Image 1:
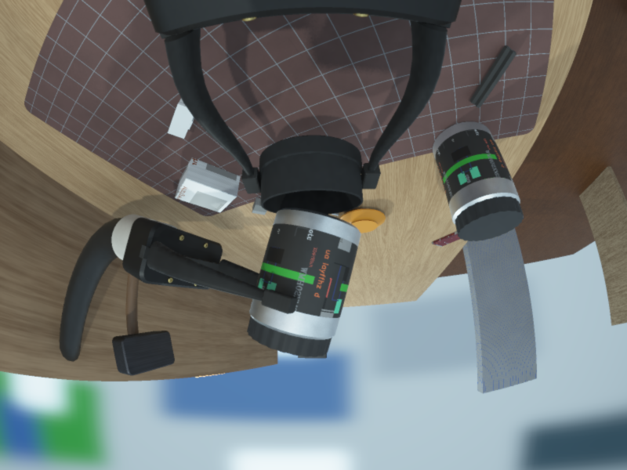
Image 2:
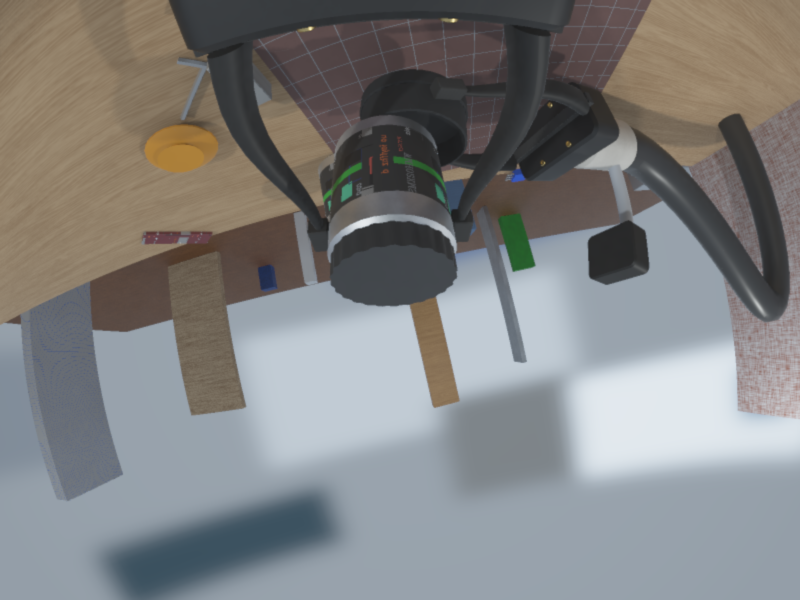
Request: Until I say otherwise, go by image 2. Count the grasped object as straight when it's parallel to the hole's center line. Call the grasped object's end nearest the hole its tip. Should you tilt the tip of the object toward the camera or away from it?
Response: toward
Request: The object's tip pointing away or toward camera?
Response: away
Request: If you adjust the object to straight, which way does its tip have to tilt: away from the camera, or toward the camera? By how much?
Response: Toward the camera, 16 degrees
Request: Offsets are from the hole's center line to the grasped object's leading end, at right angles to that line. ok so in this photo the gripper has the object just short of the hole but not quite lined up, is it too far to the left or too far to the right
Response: too far to the left
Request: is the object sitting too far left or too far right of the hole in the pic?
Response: too far left
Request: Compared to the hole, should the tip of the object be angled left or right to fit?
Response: Right.
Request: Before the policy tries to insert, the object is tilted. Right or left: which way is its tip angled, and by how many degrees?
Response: Left, 5 degrees
